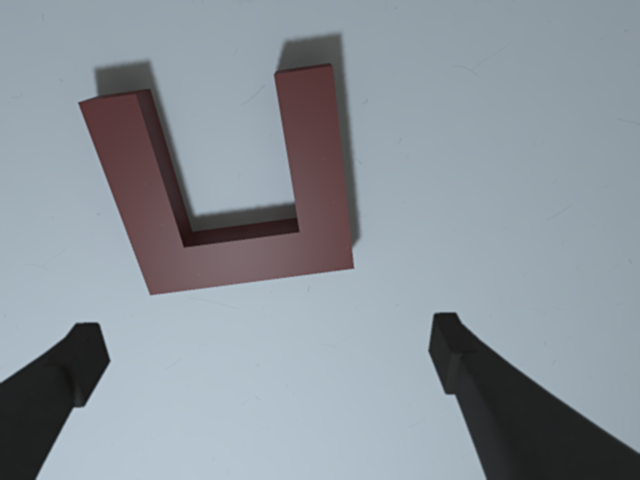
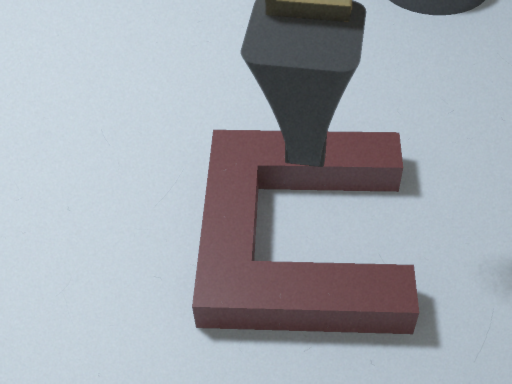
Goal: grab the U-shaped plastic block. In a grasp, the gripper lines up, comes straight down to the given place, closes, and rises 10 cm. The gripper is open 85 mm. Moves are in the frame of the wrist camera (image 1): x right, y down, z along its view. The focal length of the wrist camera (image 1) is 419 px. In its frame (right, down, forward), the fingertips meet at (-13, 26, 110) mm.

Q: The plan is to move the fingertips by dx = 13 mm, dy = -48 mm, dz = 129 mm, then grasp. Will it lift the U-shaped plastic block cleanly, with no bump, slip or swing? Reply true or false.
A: true

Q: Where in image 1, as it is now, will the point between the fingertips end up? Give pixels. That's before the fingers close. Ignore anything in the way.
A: (320, 201)
